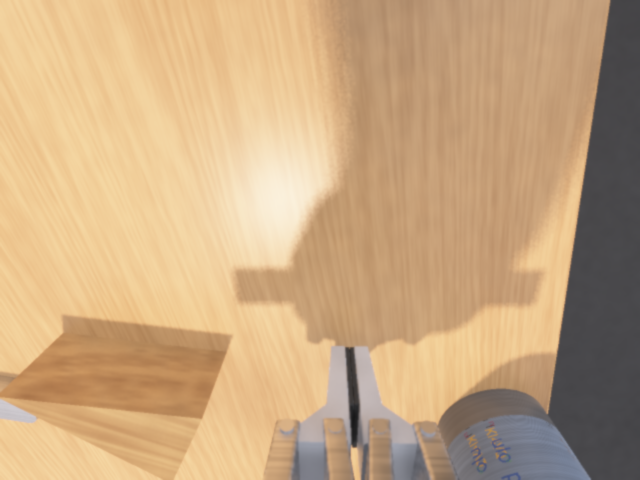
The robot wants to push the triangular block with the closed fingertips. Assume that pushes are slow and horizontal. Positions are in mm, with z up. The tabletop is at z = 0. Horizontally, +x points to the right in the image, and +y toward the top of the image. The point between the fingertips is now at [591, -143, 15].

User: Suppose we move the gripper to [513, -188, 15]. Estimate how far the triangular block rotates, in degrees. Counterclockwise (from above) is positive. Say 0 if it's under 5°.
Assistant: -23

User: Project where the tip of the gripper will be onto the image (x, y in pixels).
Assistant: [185, 433]

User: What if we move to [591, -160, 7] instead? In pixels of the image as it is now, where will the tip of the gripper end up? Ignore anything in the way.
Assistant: [346, 381]

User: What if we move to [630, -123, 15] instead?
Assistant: [445, 331]

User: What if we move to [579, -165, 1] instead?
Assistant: [321, 380]
